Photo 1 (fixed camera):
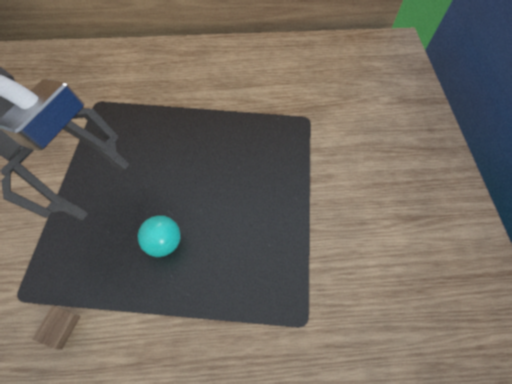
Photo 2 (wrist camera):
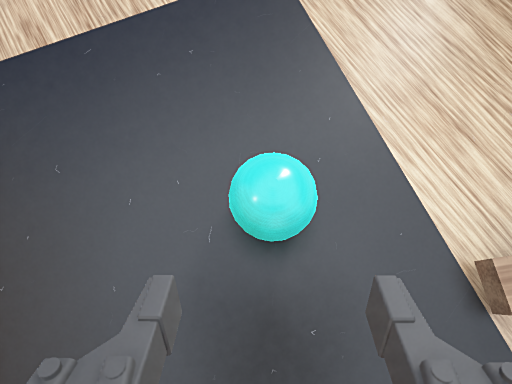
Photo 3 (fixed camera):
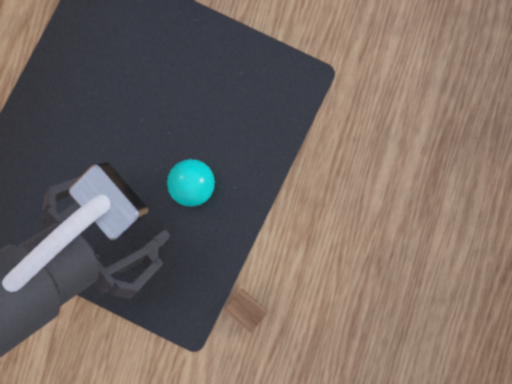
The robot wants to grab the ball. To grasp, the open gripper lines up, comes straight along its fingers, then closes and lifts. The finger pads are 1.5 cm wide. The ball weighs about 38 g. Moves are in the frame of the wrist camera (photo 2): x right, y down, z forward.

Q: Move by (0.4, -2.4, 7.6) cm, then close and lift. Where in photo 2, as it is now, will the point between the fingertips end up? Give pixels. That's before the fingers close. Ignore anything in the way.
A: (272, 207)

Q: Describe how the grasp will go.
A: It's held firmly, and lifts cleanly.
